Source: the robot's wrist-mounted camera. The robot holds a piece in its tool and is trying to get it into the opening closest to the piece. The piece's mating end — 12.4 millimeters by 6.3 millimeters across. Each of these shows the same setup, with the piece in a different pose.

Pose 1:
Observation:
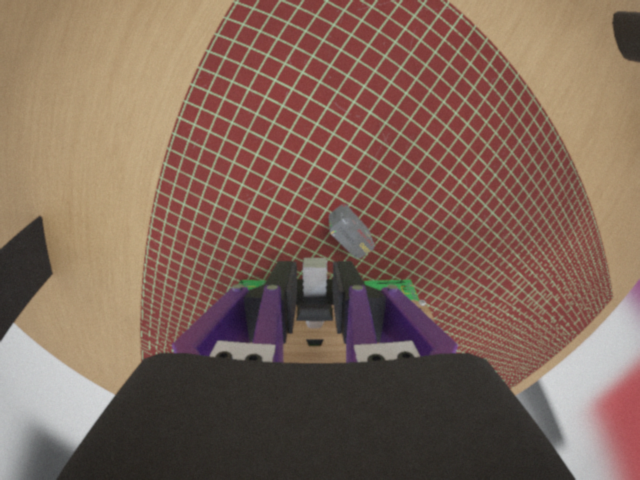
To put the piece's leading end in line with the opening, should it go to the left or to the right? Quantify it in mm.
0 mm
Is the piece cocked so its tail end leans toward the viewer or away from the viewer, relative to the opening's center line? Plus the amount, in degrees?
0 degrees
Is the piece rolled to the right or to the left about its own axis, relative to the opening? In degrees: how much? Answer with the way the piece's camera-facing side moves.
0 degrees
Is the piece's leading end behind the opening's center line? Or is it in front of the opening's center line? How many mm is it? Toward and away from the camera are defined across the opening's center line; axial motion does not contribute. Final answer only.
0 mm
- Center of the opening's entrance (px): (314, 342)
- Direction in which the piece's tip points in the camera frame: [-0.01, 0.84, 0.54]

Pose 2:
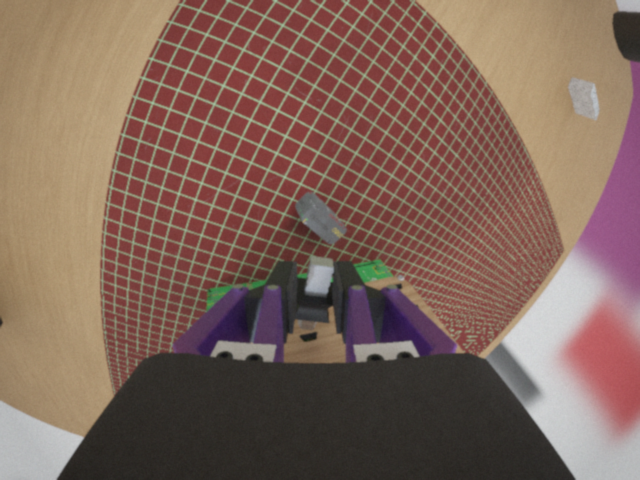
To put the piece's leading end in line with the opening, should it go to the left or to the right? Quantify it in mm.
Right, 1 mm
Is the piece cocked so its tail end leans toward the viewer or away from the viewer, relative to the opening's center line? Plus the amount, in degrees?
Away, 3 degrees
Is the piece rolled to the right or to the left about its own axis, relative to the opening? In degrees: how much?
Left, 16 degrees
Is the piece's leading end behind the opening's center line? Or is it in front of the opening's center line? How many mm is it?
Behind, 1 mm
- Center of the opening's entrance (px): (309, 337)
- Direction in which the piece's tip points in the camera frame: [-0.19, 0.86, 0.48]

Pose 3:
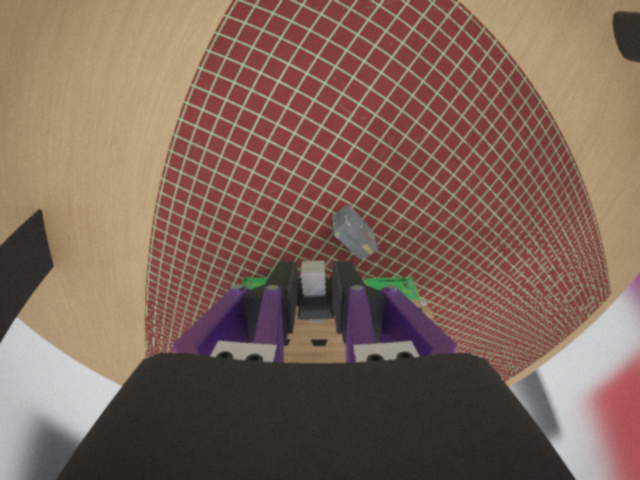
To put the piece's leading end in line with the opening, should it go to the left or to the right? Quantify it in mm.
Right, 2 mm
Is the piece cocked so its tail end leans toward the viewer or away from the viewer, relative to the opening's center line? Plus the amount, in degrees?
Toward, 5 degrees
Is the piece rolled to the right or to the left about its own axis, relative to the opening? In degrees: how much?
0 degrees
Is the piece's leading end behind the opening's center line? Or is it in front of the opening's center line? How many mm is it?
Behind, 3 mm
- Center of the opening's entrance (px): (319, 342)
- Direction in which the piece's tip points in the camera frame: [0.03, 0.75, 0.66]

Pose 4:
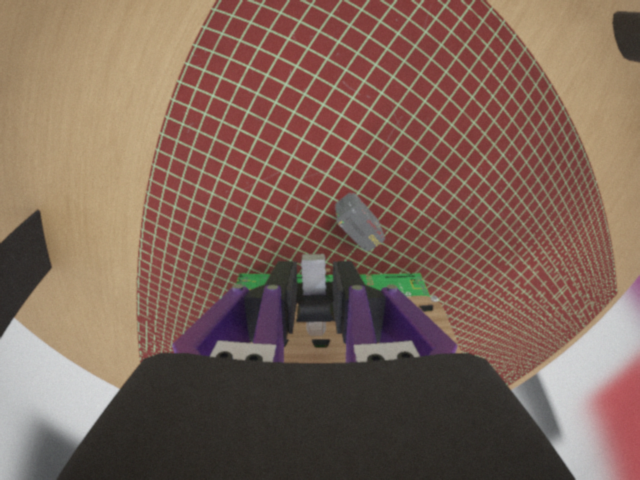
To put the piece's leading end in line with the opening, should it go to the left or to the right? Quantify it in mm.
Right, 3 mm
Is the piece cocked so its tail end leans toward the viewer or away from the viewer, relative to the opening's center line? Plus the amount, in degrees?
Away, 16 degrees
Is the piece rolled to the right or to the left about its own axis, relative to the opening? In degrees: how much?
0 degrees
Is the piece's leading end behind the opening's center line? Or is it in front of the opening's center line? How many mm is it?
Behind, 1 mm
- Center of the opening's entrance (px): (321, 343)
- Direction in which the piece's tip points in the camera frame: [0.03, 0.95, 0.32]
